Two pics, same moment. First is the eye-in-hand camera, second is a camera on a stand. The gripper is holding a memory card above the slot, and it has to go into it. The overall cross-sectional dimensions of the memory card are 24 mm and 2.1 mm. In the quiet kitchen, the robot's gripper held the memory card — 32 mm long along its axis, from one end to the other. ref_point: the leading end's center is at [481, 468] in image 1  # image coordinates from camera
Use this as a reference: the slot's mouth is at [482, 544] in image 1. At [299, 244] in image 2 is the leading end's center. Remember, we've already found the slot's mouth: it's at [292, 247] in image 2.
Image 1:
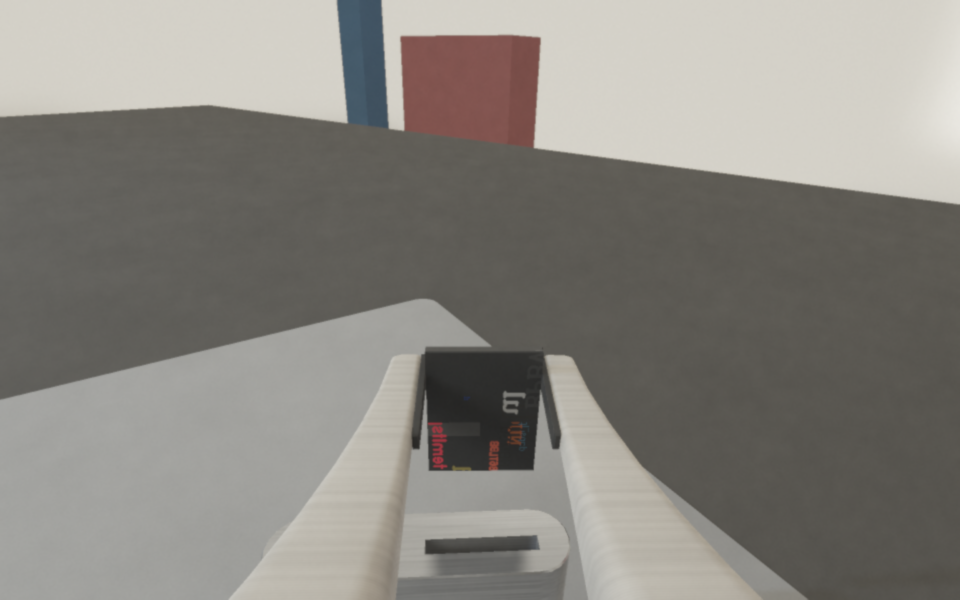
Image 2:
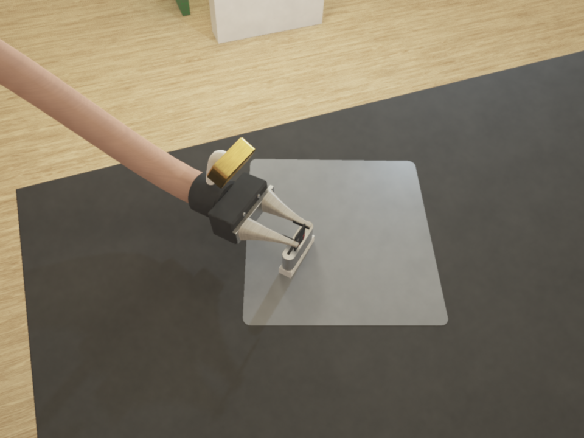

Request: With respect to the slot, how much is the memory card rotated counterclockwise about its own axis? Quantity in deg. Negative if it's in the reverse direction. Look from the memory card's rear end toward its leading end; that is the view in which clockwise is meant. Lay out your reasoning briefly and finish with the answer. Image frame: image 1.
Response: Across its leading end, its midline runs from [428, 468] to [533, 467]
Matched to the slot, that would run from [428, 469] to [532, 466]
So it's rolled about 2° clockwise
Answer: -2
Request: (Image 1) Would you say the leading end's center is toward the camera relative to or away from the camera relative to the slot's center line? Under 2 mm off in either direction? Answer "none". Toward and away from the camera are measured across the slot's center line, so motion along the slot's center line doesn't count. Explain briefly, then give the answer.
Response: Image 1: leading end at [481, 468], slot at [482, 544]
Image 2: leading end at [299, 244], slot at [292, 247]
Let g be the gap along the axis, d the offset away from image 1's camera, and s the offset to the right in image 1
s ≈ -0.7 mm
In image 1 it looks 15.8 mm out along the axis: 0.62 g + 0.78 d = 15.8
In image 2 it looks 4.1 mm out along the axis: 0.54 g - 0.42 d - 0.73 s = 4.1
Solving: g = 13.8 mm, d = 9.3 mm
Answer: away
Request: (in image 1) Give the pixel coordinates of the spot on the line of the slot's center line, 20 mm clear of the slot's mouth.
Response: [484, 478]
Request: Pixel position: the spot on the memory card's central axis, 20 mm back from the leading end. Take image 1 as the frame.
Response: [483, 397]
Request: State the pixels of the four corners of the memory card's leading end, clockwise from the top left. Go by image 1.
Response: [429, 465], [532, 464], [533, 471], [428, 471]
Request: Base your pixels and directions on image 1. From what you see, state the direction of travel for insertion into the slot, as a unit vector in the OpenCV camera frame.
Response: [-0.02, 0.90, 0.43]
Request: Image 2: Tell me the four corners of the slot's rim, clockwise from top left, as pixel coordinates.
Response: [295, 239], [298, 240], [289, 255], [286, 254]
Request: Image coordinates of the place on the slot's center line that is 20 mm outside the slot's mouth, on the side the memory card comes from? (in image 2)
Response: [292, 238]
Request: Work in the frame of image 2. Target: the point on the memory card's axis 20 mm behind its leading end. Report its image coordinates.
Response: [299, 235]
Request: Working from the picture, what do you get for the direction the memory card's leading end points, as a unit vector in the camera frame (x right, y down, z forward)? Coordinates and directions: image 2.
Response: [-0.04, 0.59, 0.81]
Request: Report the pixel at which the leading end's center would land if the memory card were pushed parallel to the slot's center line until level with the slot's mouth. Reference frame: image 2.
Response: [298, 250]
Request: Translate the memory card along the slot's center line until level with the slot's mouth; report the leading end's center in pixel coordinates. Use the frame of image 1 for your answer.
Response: [480, 511]
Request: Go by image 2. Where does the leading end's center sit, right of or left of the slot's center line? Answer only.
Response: right
